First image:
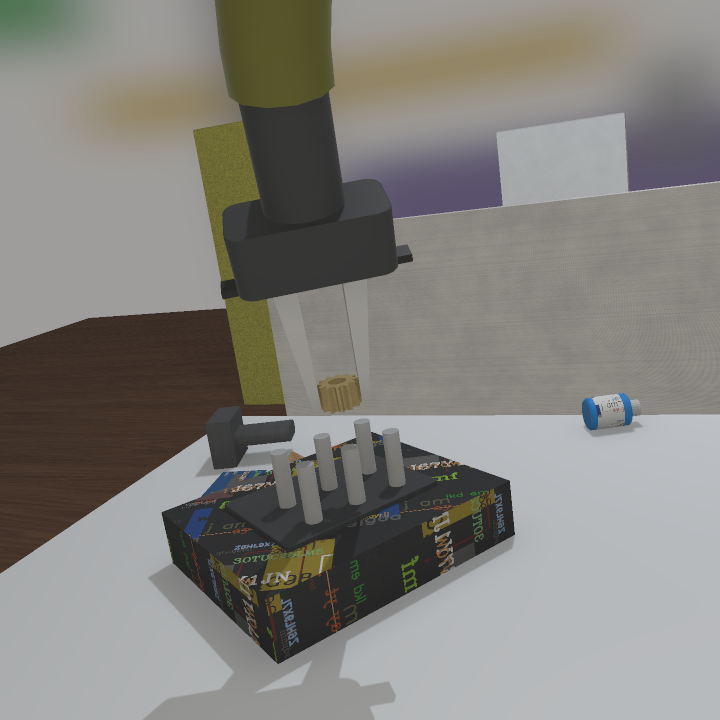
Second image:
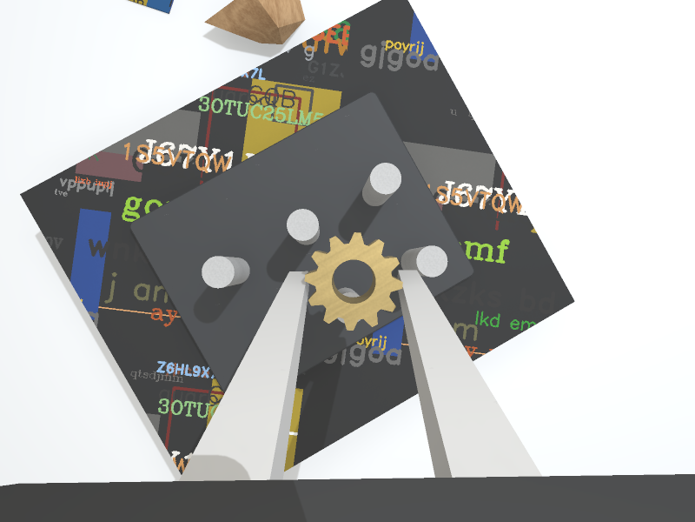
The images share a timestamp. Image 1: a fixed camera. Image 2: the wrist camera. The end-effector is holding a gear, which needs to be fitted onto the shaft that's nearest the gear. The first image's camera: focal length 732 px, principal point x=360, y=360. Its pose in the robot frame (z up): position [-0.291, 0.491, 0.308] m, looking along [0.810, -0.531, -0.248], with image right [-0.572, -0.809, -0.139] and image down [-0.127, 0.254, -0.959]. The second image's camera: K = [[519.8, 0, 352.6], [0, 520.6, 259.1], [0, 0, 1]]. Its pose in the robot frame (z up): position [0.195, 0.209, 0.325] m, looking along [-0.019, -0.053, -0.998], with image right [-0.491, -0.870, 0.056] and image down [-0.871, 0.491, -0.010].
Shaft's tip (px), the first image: x=349, y=447
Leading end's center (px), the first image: x=341, y=405
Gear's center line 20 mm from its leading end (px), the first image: x=337, y=381
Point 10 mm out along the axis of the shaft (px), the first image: x=347, y=435
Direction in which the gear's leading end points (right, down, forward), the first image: [0.18, 0.94, 0.29]
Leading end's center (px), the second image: x=353, y=277
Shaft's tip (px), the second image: x=349, y=308
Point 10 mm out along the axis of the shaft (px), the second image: x=351, y=310
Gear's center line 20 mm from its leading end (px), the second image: x=353, y=281
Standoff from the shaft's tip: 31 mm
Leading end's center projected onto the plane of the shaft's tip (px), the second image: x=349, y=275
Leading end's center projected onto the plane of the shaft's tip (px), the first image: x=347, y=441
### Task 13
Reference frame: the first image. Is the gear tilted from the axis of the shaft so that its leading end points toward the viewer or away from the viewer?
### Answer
Away
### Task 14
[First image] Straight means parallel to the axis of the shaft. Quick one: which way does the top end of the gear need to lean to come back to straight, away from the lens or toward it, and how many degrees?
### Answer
Away from the lens, 2°
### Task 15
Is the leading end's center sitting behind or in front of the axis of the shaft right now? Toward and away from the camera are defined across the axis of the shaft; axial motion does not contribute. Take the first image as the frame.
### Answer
Behind
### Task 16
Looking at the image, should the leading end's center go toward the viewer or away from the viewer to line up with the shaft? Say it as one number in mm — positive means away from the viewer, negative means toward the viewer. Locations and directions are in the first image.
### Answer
-14
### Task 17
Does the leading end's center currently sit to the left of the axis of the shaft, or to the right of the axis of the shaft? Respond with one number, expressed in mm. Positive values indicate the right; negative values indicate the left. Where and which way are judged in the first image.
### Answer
-1
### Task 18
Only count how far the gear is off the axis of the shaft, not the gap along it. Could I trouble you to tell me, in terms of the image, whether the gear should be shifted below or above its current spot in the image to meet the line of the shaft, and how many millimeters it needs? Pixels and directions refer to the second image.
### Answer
Below, 14 mm
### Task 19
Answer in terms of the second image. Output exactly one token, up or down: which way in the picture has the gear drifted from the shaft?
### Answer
up
